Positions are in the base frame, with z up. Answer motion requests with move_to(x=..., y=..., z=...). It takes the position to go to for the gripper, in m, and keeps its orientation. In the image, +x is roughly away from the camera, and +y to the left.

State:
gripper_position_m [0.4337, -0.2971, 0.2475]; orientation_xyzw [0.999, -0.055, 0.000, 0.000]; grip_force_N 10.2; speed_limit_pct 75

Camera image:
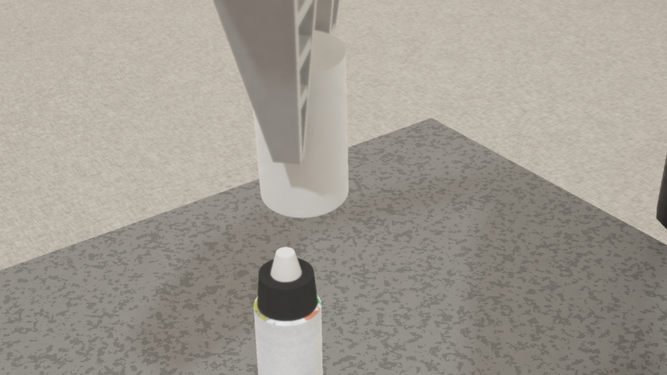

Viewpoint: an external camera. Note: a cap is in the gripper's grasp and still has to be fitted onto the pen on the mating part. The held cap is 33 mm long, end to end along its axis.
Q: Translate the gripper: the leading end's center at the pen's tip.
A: move_to(x=0.4393, y=-0.2918, z=0.2282)

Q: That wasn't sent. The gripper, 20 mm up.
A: move_to(x=0.4337, y=-0.2971, z=0.2675)
